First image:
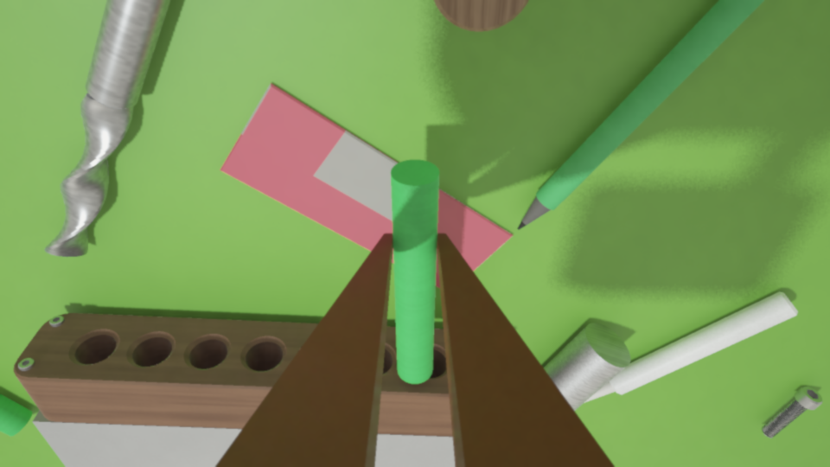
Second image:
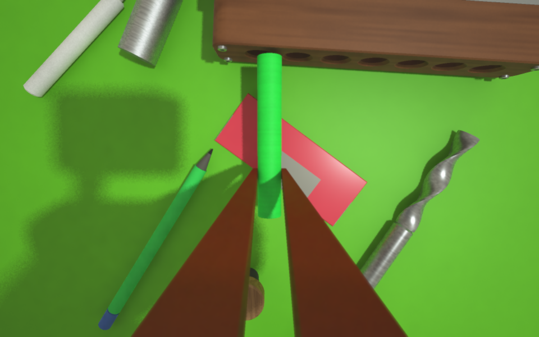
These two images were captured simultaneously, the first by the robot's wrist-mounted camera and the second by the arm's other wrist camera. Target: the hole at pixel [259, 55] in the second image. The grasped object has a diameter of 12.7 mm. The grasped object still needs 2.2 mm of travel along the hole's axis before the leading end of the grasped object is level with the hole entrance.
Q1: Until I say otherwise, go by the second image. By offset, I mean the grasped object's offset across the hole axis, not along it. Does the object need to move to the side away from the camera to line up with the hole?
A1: Yes
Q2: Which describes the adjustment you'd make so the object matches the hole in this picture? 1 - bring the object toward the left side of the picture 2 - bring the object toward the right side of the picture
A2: 1
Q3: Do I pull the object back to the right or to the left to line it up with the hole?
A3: left
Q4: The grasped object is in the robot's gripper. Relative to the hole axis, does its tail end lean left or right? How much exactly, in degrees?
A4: Right, 3°
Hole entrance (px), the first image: [429, 360]
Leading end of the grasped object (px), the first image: [415, 368]
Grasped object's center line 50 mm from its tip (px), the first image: [415, 266]
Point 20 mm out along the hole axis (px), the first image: [433, 324]
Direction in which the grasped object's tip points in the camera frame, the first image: [0.00, 0.78, 0.63]
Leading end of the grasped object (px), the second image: [269, 56]
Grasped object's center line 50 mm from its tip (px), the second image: [269, 154]
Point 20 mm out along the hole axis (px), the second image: [257, 93]
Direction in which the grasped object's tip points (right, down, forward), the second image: [0.00, -1.00, -0.10]
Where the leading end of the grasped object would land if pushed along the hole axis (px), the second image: [269, 52]
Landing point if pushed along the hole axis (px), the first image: [414, 372]
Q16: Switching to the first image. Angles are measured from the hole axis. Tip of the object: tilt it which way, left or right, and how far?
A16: 3° to the left
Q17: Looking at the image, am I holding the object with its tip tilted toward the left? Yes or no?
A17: No
